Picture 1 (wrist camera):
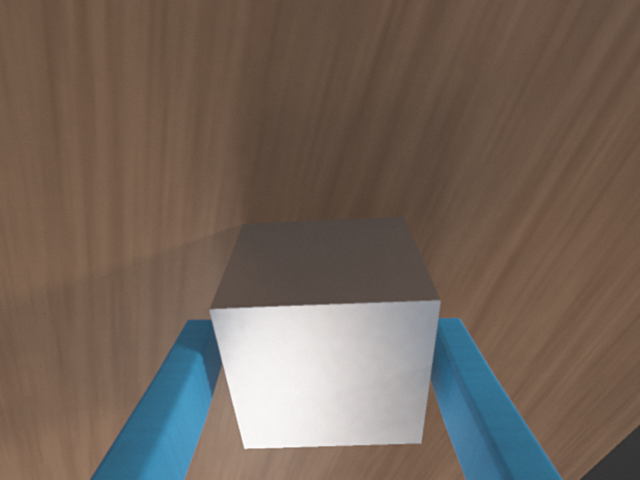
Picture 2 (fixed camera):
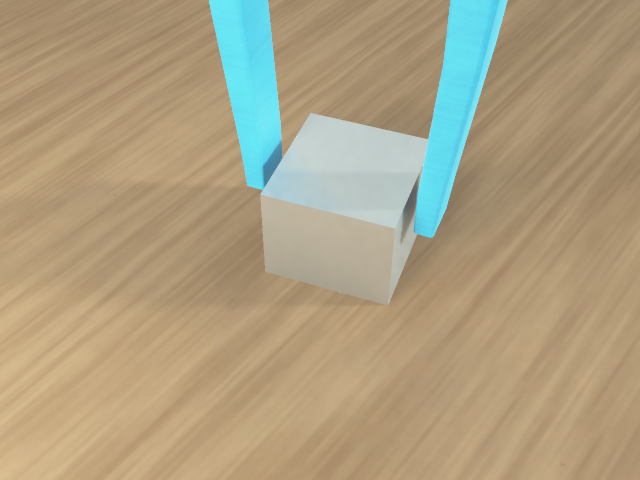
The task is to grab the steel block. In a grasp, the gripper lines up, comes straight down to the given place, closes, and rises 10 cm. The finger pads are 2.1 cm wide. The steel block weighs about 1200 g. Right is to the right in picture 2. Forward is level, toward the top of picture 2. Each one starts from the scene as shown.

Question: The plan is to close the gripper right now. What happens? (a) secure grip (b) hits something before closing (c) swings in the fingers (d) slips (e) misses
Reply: a

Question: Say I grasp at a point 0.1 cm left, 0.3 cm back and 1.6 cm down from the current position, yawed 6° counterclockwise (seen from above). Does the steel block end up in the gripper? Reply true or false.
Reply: true

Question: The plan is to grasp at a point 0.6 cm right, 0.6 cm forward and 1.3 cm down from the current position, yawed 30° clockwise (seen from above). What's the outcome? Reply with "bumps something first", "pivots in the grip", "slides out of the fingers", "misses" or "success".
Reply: bumps something first

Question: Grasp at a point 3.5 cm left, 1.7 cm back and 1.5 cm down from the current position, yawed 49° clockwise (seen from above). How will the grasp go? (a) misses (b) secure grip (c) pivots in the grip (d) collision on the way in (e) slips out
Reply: e

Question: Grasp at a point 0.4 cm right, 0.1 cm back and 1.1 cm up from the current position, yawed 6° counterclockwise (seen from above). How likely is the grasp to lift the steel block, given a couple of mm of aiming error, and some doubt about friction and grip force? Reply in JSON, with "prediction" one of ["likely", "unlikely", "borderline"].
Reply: {"prediction": "likely"}

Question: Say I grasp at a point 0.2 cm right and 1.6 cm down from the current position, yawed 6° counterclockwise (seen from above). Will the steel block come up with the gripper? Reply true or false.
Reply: true

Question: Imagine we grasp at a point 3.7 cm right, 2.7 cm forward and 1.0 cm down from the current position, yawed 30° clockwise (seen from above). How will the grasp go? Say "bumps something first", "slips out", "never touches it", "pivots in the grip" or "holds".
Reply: slips out

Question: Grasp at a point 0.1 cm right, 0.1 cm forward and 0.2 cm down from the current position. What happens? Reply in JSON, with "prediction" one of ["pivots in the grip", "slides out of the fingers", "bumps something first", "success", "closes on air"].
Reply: {"prediction": "success"}
